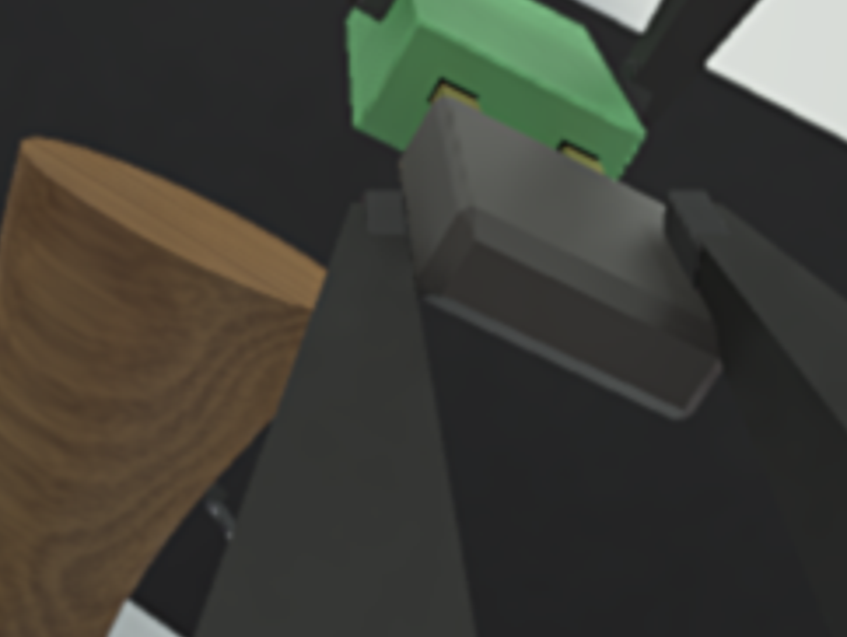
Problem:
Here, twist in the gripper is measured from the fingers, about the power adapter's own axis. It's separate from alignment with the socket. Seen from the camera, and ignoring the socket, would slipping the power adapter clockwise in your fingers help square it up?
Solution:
No
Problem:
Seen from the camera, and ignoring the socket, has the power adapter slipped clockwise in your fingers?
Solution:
Yes
